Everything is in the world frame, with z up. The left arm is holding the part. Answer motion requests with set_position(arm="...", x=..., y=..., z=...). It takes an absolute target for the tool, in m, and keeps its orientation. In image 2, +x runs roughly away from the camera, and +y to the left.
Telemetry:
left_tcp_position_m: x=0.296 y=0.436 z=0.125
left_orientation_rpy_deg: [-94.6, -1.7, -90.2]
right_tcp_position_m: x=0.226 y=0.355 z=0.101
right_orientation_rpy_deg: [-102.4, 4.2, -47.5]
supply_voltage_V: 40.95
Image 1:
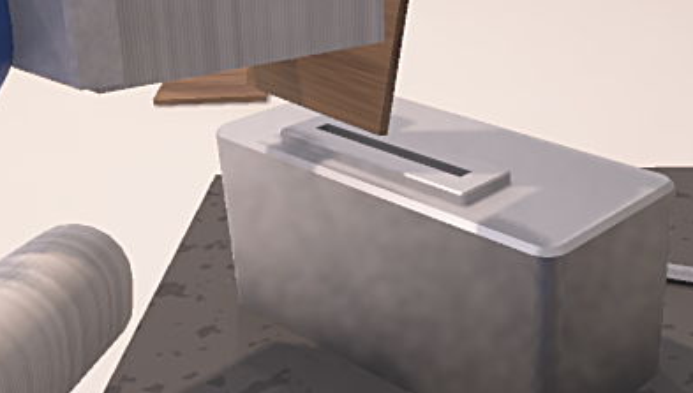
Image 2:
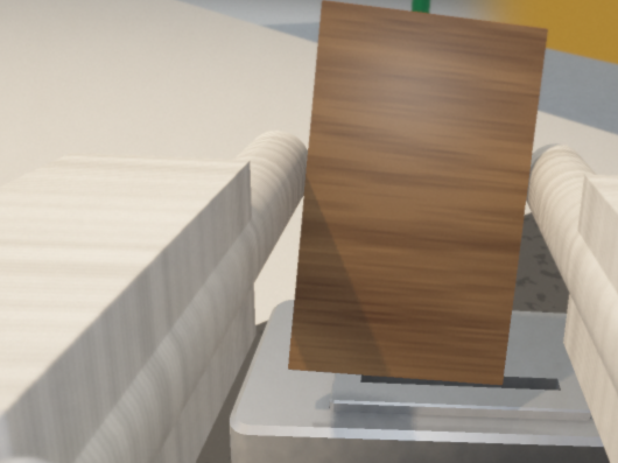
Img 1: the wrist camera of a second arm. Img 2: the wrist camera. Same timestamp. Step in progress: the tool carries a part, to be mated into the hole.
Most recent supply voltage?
40.95 V
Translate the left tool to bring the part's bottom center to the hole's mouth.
set_position(arm="left", x=0.304, y=0.422, z=0.118)
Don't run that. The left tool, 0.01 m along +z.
set_position(arm="left", x=0.296, y=0.436, z=0.135)
